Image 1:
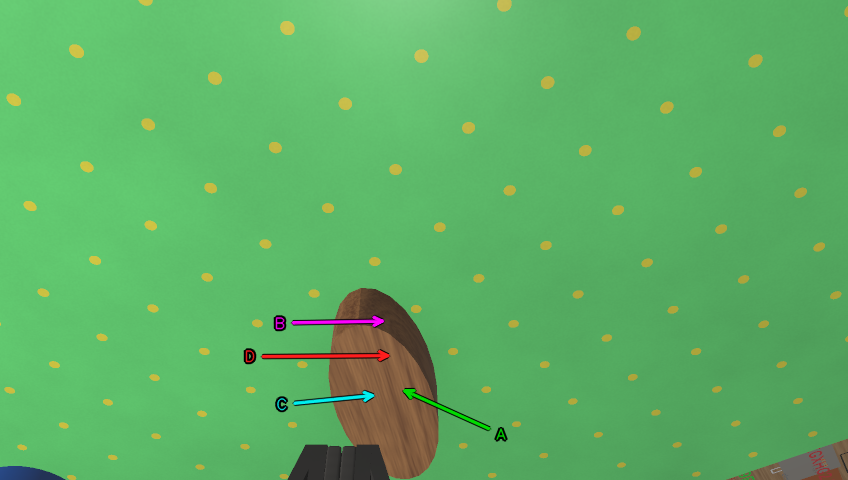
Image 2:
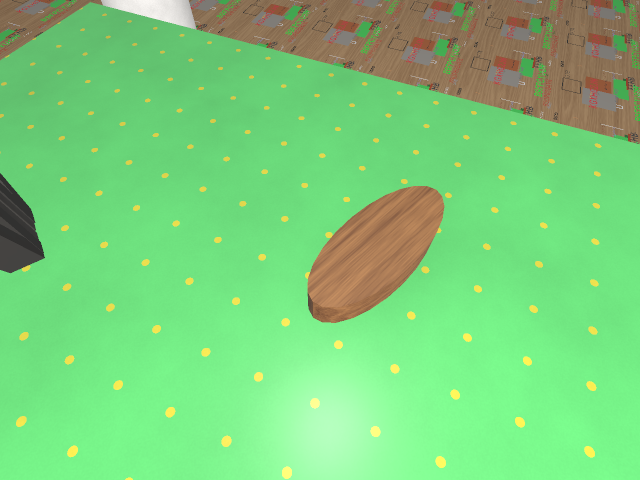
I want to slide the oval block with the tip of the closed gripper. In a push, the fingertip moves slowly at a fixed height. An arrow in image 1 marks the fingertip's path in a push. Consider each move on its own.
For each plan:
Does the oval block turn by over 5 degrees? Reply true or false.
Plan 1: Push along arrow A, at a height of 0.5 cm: true
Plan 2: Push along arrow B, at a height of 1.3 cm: true
